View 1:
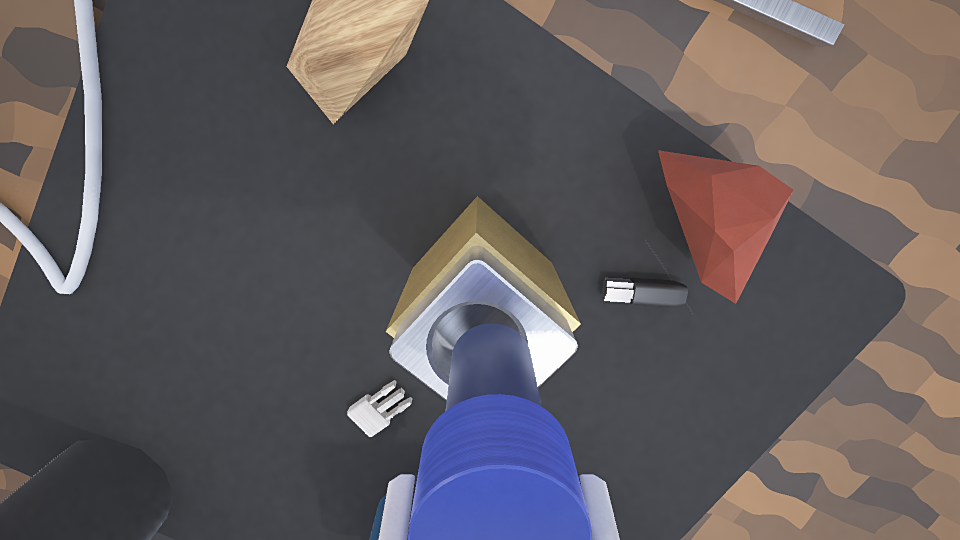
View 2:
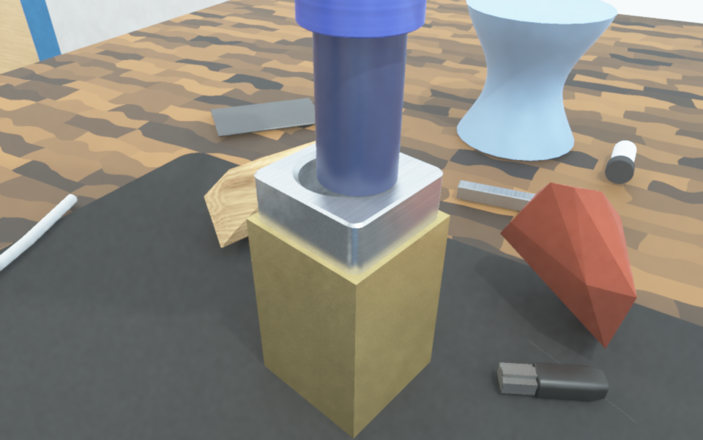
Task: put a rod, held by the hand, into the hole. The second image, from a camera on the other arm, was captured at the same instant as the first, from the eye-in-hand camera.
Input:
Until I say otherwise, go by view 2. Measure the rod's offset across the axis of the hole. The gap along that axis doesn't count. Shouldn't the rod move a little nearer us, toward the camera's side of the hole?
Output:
No
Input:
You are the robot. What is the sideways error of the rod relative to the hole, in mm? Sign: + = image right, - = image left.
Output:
+5.1 mm
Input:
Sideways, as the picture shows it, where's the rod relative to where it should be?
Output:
Too far right
